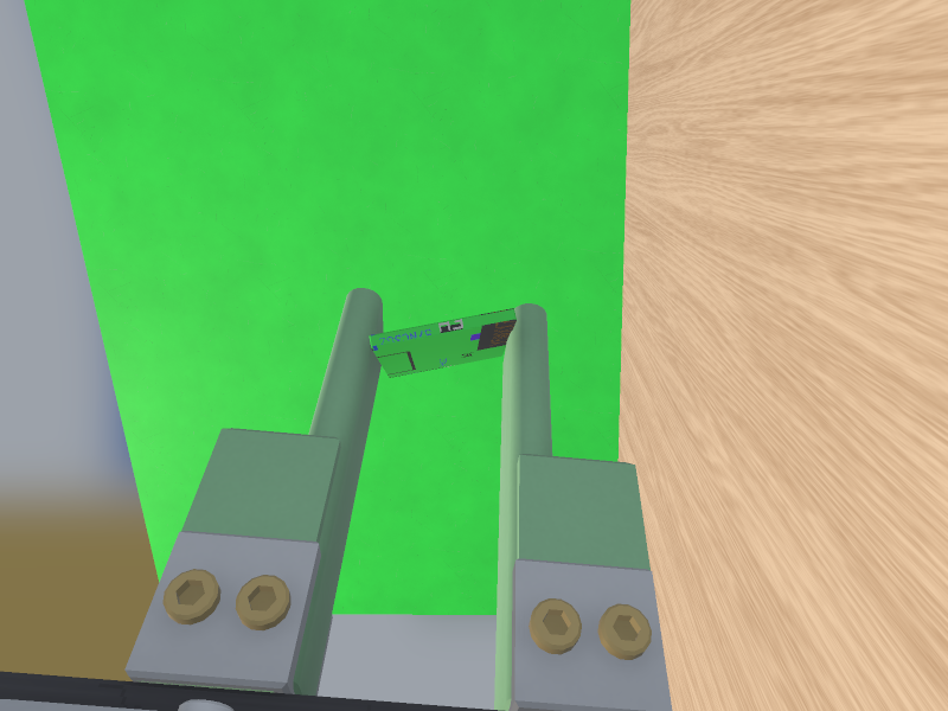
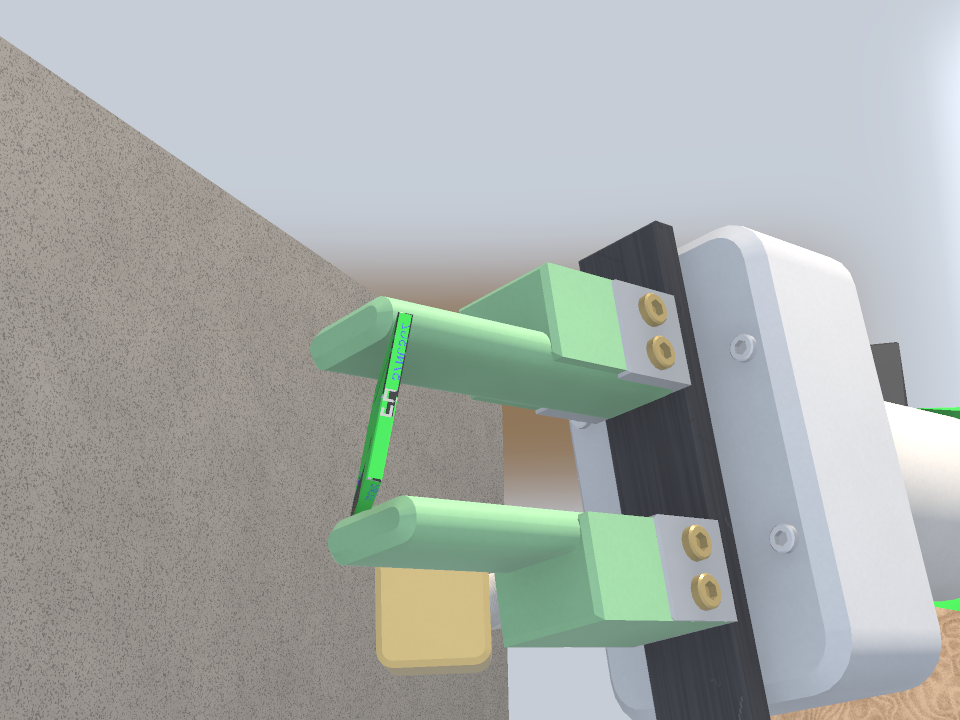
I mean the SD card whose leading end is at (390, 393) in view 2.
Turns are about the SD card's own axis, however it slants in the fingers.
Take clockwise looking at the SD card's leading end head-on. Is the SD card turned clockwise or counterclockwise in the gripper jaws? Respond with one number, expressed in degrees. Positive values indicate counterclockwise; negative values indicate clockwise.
-16
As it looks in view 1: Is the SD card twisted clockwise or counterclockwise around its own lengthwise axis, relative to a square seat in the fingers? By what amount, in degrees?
counterclockwise, 16°
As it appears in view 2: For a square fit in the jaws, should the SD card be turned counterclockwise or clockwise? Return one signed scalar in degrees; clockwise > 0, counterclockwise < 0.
-16
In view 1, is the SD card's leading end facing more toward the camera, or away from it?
away
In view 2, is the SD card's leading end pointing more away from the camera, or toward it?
toward
